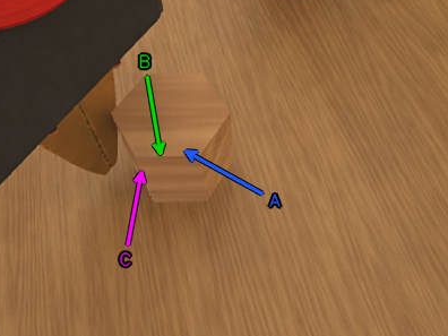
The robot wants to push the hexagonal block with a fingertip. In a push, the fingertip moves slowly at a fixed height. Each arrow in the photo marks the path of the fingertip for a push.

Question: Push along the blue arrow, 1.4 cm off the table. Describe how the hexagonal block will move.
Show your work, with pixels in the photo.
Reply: The push goes from (261, 193) to (186, 151).
In the photo, it goes mostly left.
The center of mass is at (177, 140). Projected to the push's height, it's at (178, 147).
The push's line passes through the center of mass.
Pushing left, through the center of mass, slides it with almost no turn.
Answer: It slides along with almost no turn.
